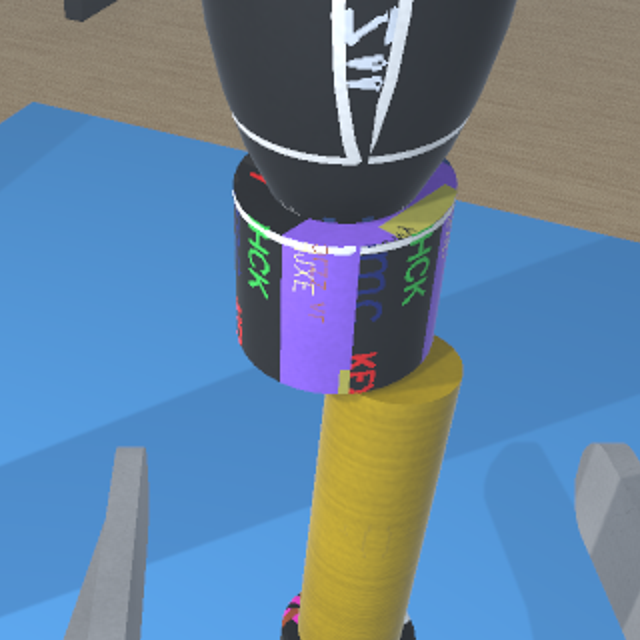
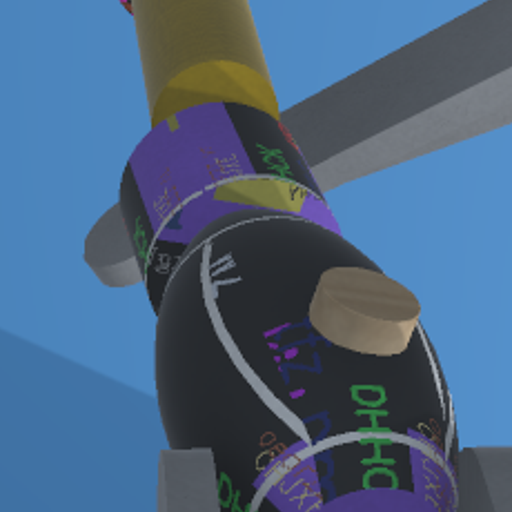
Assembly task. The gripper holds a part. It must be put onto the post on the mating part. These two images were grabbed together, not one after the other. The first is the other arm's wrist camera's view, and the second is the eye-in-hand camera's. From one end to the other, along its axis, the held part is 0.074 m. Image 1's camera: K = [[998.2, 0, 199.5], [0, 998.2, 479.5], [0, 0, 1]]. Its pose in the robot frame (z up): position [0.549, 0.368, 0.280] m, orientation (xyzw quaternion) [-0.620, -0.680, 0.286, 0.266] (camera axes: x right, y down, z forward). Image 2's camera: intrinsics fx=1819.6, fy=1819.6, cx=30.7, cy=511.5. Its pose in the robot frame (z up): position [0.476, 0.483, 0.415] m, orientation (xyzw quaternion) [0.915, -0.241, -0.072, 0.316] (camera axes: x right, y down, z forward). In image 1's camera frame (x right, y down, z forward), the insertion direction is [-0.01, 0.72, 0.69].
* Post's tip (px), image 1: x=396, y=362
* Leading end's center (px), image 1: x=334, y=328
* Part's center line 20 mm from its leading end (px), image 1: x=343, y=184
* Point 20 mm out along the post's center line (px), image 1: x=423, y=210
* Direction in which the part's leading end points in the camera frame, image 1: [0.05, 0.66, 0.75]
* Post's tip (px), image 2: x=215, y=120
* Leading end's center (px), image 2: x=211, y=187
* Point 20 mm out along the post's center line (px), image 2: x=232, y=197
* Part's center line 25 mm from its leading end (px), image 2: x=253, y=288
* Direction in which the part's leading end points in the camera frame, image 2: [-0.12, -0.61, 0.78]
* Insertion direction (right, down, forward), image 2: [-0.02, -0.61, 0.79]
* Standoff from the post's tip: 1.3 mm
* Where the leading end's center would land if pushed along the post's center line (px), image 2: x=210, y=183
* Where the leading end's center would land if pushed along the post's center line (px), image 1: x=333, y=337

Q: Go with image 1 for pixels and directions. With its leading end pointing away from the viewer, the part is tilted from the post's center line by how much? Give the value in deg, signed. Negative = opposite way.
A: 5

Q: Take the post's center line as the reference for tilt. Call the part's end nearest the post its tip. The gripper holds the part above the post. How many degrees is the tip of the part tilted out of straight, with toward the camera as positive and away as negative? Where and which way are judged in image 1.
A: -5°

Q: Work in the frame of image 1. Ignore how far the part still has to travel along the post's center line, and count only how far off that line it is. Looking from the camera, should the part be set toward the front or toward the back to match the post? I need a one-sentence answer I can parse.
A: It should be set toward the front.

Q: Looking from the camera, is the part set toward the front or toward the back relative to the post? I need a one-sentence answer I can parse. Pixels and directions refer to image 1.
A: It is set toward the back.

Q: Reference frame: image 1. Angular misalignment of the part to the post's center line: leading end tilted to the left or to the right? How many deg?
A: 2° right

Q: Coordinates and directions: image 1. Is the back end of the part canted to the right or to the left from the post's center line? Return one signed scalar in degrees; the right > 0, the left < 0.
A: -2

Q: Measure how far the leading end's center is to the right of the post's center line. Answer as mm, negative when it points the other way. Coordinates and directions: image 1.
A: -7.9

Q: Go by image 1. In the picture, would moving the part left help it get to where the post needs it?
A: No
